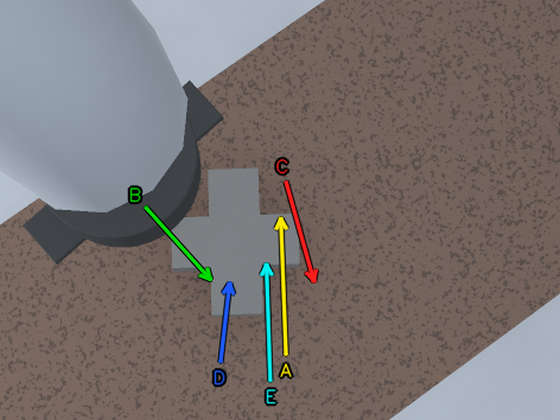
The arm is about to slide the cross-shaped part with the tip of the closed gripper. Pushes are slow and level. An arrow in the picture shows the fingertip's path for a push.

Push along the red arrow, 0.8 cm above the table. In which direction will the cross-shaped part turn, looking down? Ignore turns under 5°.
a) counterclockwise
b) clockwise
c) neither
b

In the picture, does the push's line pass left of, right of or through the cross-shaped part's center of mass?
Right of it

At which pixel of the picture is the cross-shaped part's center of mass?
[235, 242]

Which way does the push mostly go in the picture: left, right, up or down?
down
